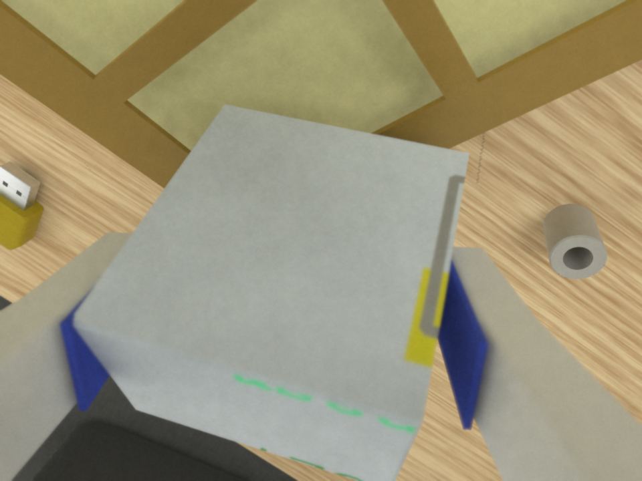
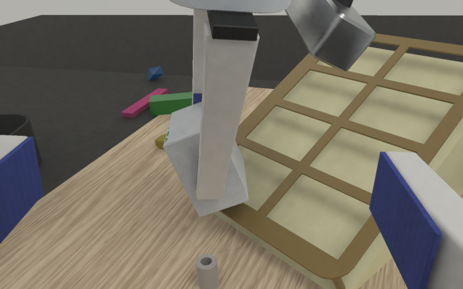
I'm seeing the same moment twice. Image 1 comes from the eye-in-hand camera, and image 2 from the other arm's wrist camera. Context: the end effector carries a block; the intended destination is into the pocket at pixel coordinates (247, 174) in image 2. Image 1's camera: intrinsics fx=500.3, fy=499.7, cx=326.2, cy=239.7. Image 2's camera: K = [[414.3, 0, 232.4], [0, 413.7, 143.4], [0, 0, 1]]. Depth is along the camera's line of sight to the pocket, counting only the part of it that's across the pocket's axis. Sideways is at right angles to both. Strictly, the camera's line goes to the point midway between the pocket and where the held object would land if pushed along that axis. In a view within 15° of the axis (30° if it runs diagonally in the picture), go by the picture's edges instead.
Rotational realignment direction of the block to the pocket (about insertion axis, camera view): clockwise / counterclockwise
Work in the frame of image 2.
counterclockwise
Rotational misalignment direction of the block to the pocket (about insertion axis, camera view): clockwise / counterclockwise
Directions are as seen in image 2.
clockwise
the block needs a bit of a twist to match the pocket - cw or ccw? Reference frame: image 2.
ccw
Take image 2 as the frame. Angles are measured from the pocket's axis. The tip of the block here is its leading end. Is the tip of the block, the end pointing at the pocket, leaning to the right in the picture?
No
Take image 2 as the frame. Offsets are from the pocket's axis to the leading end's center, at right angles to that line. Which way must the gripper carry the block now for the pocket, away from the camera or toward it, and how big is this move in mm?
Away from the camera, 8 mm.
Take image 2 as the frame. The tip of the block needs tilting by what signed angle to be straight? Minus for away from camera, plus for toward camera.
-15°
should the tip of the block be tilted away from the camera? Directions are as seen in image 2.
yes
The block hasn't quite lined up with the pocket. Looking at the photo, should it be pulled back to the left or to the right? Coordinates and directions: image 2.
It should be pulled back to the right.
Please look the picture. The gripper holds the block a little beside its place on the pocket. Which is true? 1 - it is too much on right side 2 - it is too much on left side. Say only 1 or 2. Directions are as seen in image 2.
2
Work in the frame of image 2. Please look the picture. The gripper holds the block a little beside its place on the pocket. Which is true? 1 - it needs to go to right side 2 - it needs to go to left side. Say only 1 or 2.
1
